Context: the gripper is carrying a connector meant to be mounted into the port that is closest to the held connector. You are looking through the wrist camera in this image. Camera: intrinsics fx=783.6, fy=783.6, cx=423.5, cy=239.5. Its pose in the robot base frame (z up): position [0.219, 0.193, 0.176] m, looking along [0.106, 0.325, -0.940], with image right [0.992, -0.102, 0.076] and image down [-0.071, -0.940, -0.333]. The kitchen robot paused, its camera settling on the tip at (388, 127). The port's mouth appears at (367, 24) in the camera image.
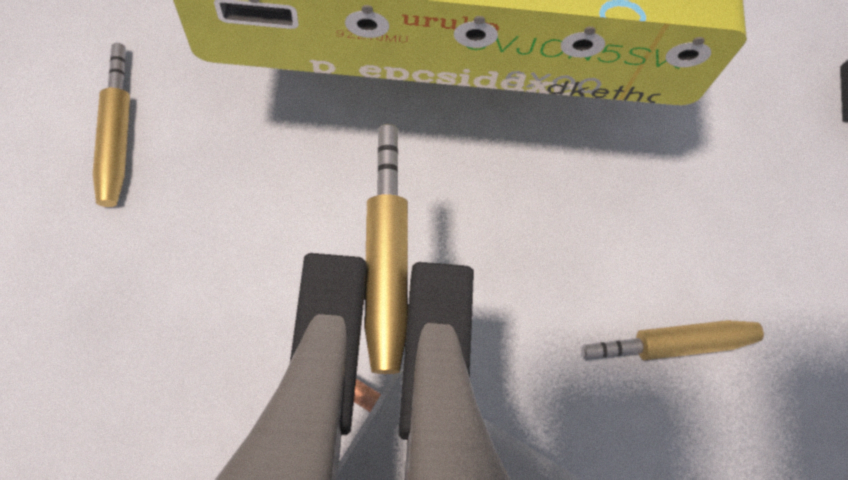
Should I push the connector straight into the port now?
Not yet. Tilt the connector's tail end 4° left, pivoting on its tip. Shift the connector 5.3 mm left and 0.7 mm toward the camera. Then push it straight in.
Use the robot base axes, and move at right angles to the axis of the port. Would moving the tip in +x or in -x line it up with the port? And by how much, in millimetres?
-x, 5.2 mm
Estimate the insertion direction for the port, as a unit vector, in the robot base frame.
[0.16, 0.99, 0.00]
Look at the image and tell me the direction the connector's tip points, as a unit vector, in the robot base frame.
[0.10, 1.00, 0.01]
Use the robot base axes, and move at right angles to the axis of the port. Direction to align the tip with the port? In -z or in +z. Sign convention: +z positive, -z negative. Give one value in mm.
+0.8
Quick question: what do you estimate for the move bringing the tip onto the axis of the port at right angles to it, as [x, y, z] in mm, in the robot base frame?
[-5.2, 0.8, 0.8]
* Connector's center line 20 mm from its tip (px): (387, 236)
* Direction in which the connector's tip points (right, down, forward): [-0.01, -0.95, 0.32]
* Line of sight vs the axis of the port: 55°
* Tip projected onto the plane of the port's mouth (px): (396, 29)
